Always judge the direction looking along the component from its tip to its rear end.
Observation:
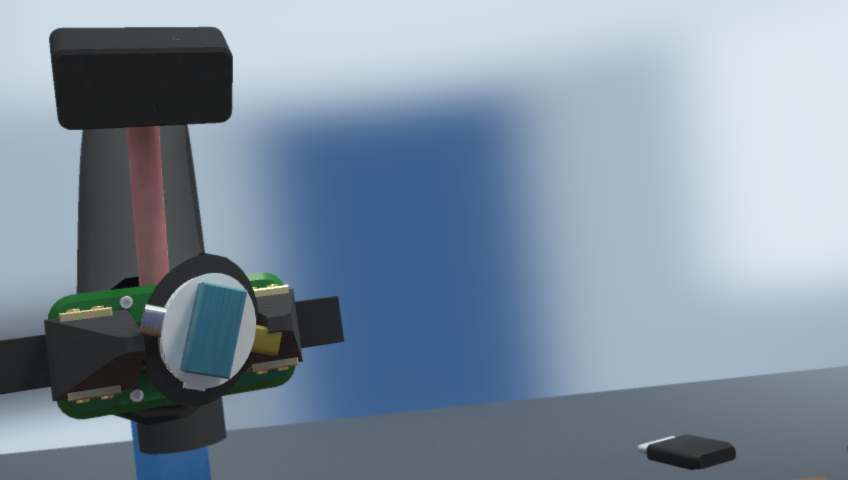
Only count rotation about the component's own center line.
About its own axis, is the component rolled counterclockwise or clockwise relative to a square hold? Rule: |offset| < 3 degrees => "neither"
clockwise
